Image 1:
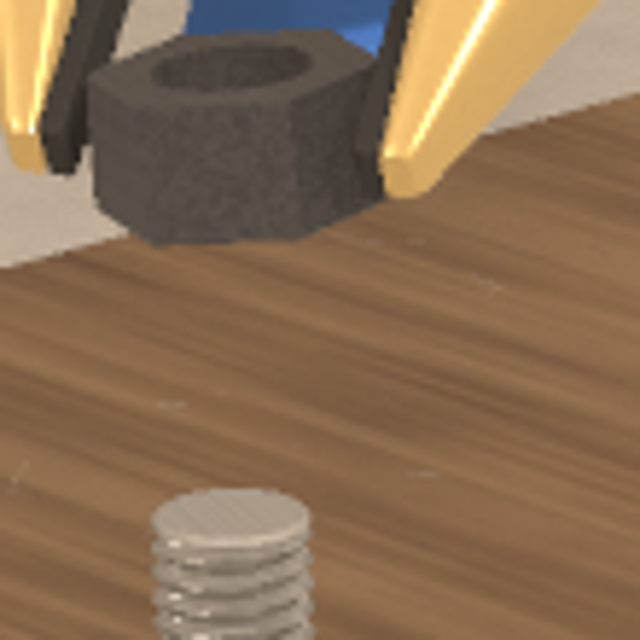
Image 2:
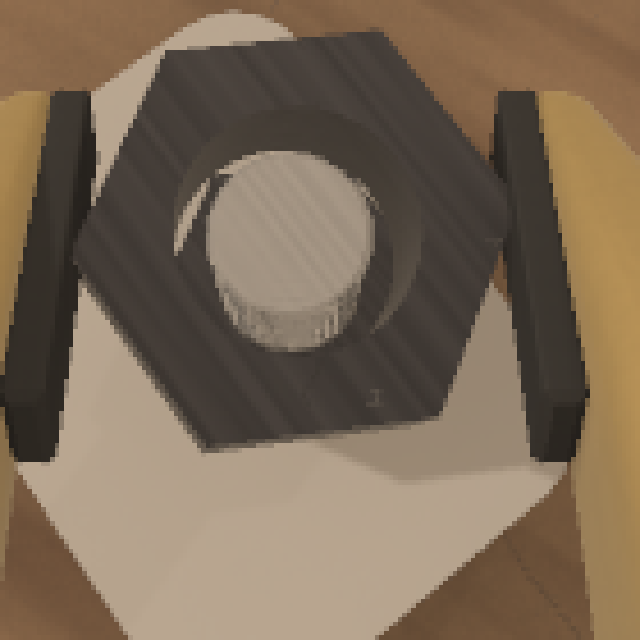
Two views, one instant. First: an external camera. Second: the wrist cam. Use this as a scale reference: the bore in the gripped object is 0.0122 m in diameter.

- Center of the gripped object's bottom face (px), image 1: [246, 205]
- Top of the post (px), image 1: [231, 513]
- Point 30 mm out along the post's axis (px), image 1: [219, 114]
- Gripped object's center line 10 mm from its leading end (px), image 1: [232, 70]
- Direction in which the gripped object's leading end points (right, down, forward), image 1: [0.08, 0.90, 0.43]
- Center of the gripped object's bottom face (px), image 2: [283, 259]
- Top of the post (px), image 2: [289, 231]
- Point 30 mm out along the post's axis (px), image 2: [287, 131]
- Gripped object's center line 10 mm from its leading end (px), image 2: [297, 228]
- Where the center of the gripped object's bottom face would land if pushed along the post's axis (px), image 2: [285, 307]
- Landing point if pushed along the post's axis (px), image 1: [254, 490]
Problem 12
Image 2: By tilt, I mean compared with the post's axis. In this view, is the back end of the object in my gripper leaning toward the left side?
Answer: No
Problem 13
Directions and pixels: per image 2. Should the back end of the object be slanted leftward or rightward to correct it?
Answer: It should be slanted leftward.
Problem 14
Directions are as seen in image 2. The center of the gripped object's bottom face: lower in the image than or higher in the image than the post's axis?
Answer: Lower
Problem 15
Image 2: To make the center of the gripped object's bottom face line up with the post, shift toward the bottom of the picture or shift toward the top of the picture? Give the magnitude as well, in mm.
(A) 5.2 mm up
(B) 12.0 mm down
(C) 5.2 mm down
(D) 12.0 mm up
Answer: A
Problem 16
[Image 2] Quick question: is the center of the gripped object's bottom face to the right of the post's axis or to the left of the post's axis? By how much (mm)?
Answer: Left, 0.2 mm
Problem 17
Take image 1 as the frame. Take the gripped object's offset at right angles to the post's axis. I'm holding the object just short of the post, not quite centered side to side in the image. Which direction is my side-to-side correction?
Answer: Leftward.
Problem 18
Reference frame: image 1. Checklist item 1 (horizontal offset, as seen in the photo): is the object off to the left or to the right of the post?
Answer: Right
